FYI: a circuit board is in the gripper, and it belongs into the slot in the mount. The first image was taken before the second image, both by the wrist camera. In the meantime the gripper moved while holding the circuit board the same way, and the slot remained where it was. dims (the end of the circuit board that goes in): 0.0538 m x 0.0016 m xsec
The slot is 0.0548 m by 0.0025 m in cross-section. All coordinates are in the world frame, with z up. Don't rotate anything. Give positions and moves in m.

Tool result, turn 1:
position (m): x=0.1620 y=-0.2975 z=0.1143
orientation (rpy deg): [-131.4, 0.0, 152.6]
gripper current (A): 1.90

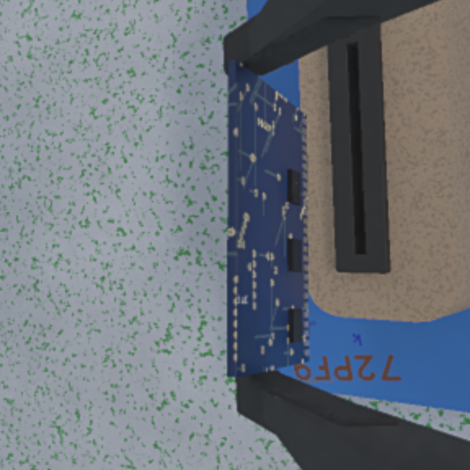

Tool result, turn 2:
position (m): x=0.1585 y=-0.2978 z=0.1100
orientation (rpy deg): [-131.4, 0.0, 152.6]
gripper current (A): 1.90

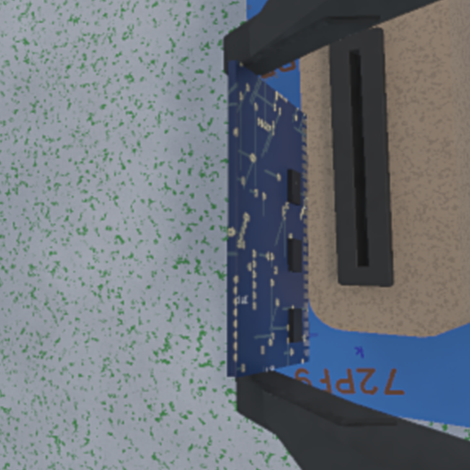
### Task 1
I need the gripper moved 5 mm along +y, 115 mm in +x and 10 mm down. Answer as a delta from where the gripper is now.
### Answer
x=0.1150 y=0.0050 z=-0.0100
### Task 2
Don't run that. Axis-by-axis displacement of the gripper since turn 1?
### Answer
x=-0.0035 y=-0.0003 z=-0.0043
